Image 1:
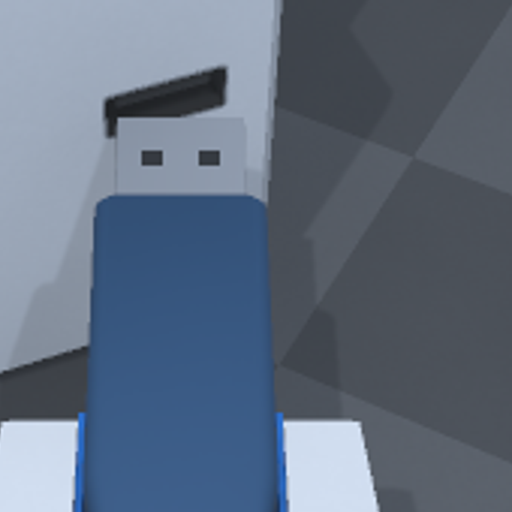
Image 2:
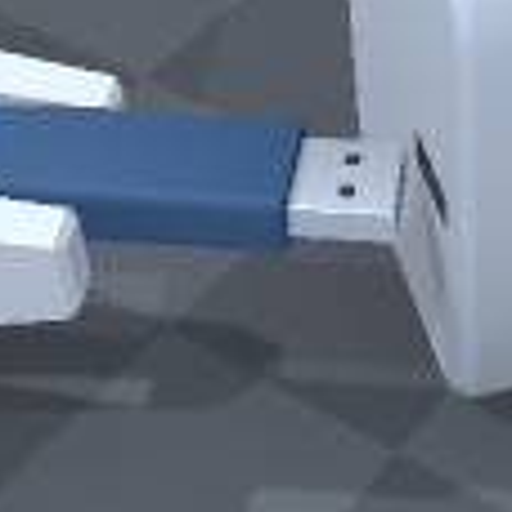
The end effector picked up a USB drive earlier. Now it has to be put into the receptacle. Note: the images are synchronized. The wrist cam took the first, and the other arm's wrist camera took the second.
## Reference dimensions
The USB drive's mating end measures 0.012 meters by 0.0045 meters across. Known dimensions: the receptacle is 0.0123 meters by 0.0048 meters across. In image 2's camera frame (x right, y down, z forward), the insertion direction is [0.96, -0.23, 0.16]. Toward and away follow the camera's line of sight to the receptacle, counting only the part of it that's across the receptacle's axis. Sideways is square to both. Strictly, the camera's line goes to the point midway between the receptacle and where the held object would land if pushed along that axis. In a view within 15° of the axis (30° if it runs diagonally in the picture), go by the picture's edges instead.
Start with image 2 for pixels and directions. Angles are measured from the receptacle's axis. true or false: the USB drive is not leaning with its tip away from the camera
true
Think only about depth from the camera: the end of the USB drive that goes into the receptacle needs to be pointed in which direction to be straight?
Away from the camera
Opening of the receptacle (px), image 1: (166, 101)
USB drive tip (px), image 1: (180, 133)
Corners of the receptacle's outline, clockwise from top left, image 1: (105, 99), (225, 65), (224, 104), (106, 137)
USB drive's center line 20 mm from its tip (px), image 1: (180, 292)
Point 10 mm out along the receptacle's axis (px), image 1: (205, 171)
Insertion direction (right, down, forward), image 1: [-0.37, -0.79, 0.49]
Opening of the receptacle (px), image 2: (431, 179)
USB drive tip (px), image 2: (400, 192)
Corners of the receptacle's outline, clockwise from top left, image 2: (415, 129), (446, 200), (447, 231), (417, 159)
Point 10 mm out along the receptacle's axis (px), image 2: (345, 198)
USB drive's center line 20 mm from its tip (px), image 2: (226, 181)
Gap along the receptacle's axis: 0.004 m
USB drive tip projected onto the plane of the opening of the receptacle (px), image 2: (431, 185)
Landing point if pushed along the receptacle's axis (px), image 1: (166, 109)
